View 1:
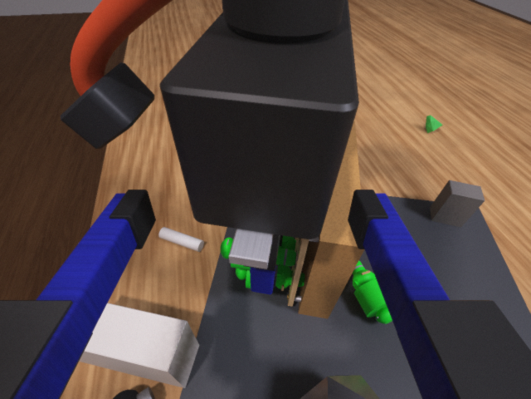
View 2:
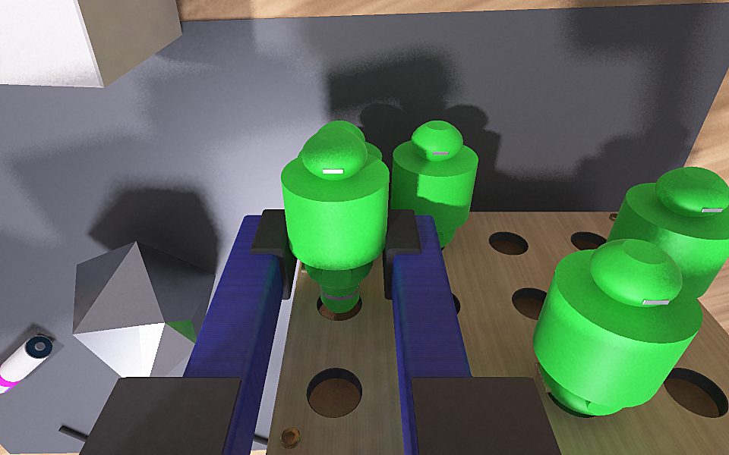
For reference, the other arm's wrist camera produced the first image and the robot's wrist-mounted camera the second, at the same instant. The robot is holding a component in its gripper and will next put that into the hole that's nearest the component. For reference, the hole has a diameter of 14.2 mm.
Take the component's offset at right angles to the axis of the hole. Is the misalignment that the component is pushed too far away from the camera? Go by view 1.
Yes
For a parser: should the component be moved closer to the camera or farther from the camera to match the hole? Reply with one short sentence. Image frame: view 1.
It should be moved closer to the camera.
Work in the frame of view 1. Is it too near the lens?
No
